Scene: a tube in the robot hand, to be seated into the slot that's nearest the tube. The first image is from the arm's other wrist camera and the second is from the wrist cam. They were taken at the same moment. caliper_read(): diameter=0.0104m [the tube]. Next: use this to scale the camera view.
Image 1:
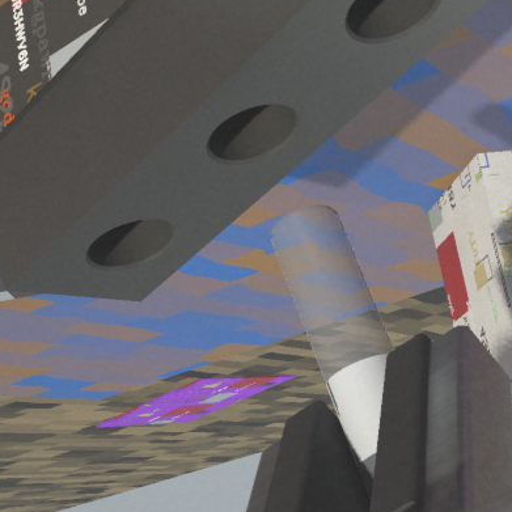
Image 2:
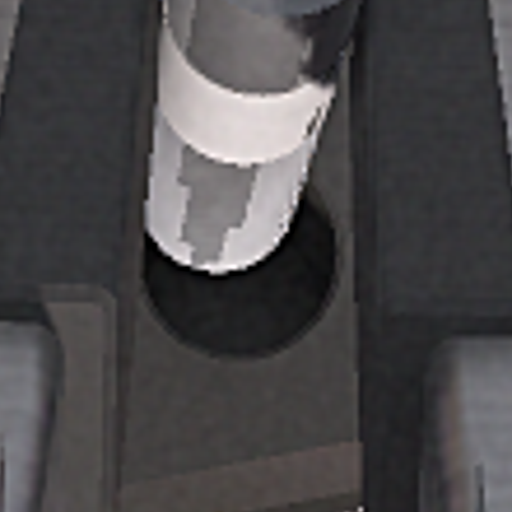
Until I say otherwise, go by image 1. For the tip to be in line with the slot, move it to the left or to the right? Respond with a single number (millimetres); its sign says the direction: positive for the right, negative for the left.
-1.6
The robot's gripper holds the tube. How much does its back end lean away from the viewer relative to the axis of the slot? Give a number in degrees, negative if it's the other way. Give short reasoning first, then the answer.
Tip at (302, 222)
30 mm back along its center line: (377, 410)
If it were straight, that would be at (381, 405)
The difference has a component of 3.0 px away from the viewer
At about 2.17 px/mm, that's 3.0 / 2.17 = 1.4 mm
Its back end leans asin(1.4 / 30) = 3° that way, so its tip points toward the viewer
Answer: 3
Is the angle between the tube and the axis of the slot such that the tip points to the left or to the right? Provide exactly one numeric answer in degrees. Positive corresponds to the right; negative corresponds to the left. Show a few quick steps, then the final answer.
Tip at (302, 222)
30 mm back along its center line: (377, 410)
If it were straight, that would be at (381, 405)
The difference has a component of 5.5 px to the left
At about 7.48 px/mm, that's 5.5 / 7.48 = 0.7 mm
Its back end leans asin(0.7 / 30) = 1° that way, so its tip points to the right
Answer: 1
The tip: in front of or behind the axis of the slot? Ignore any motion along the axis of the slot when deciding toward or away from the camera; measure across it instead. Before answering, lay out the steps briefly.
Image 1: tip at (302, 222), slot at (254, 135)
Image 2: tip at (216, 191), slot at (238, 247)
Let g be the gap along the axis, d the offset away from image 1's camera, and s the offset to the right in image 1
s ≈ 1.6 mm
In image 1 it looks 14.2 mm out along the axis: 0.85 g + 0.52 d = 14.2
In image 2 it looks 3.1 mm out along the axis: 0.22 g + 0.93 d + 0.28 s = 3.1
Solving: g = 17.5 mm, d = -1.3 mm
Answer: in front
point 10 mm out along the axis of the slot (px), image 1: (276, 188)
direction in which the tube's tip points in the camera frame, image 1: [-0.39, -0.84, 0.37]
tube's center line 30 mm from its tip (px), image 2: (251, 37)
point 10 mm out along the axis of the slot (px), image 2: (242, 211)
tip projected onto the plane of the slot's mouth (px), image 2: (210, 255)
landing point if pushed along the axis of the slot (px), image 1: (262, 127)
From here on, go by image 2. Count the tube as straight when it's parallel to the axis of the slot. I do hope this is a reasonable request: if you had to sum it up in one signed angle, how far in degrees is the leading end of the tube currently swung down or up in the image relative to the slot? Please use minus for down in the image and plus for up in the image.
-2°
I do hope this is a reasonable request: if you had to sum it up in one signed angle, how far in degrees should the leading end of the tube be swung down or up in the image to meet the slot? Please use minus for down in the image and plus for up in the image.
+2°
